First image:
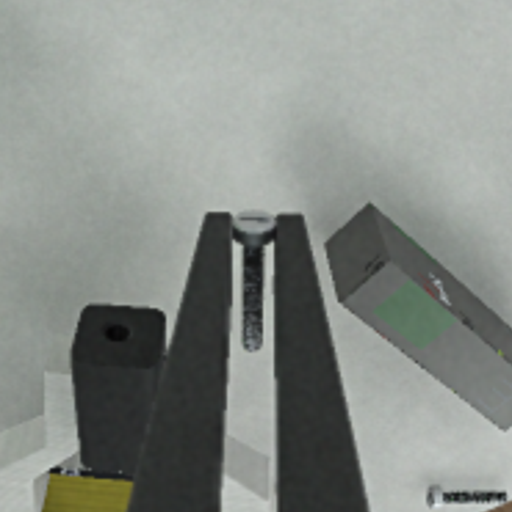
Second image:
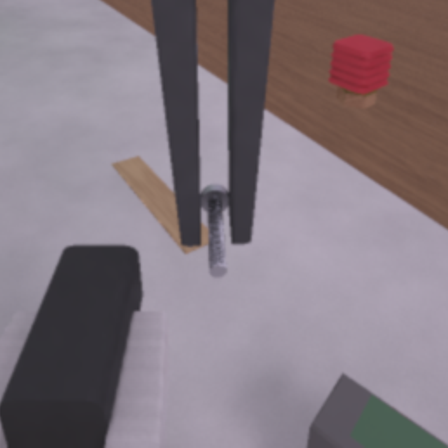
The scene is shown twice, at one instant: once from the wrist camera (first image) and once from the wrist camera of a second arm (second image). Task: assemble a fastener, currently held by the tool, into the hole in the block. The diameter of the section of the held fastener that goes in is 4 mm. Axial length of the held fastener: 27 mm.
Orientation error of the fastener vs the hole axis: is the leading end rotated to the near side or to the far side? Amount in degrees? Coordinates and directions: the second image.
near side, 5°

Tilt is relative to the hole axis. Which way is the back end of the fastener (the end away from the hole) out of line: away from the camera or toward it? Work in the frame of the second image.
Away from the camera

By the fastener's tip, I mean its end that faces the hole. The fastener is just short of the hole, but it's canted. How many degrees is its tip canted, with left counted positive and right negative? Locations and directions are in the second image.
-3°

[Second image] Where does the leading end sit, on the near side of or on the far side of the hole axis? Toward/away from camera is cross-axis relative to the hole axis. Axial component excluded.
near side
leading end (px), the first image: (251, 346)
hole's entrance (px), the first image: (117, 330)
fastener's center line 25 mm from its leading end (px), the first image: (253, 230)
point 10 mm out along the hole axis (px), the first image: (115, 289)
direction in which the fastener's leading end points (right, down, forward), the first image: [0.00, 0.85, 0.53]
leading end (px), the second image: (217, 271)
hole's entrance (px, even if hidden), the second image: (101, 278)
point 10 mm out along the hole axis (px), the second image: (112, 243)
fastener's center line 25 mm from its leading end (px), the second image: (214, 199)
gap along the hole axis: 0.3 mm
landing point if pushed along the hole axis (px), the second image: (217, 272)
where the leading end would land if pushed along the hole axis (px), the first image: (251, 347)

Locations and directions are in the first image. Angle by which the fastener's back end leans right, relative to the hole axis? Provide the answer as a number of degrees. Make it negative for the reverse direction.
-3

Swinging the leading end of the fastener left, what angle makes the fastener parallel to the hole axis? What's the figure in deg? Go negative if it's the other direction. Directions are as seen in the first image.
3

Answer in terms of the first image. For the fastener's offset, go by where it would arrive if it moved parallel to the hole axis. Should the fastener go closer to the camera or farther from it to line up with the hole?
Farther

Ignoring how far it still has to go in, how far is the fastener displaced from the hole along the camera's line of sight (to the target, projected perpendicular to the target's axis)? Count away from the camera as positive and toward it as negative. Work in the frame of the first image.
-3.4 mm
